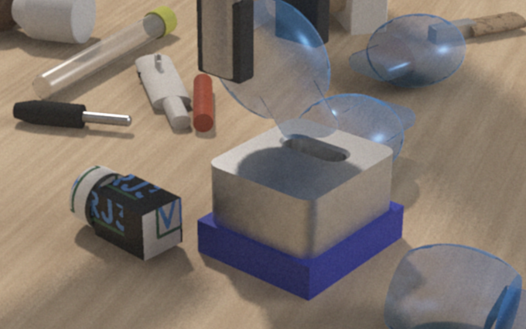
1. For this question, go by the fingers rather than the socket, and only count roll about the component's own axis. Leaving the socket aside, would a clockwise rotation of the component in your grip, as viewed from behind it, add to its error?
Yes

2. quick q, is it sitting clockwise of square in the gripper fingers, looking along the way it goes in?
yes

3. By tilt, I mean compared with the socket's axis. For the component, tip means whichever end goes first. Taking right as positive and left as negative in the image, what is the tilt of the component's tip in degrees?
28.5°

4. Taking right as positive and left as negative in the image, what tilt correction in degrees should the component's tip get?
-28.5°

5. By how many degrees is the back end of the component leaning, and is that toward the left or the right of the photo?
28.5°, toward the left.

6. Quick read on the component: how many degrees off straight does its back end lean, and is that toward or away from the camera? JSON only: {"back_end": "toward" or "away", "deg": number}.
{"back_end": "toward", "deg": 4.2}

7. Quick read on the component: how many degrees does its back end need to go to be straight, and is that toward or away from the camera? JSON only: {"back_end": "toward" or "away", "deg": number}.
{"back_end": "away", "deg": 4.2}

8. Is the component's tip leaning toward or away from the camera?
It's leaning away from the camera.

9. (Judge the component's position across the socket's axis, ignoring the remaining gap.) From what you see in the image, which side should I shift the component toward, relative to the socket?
The right

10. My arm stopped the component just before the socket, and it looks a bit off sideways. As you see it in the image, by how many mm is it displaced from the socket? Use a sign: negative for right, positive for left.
+0.8 mm
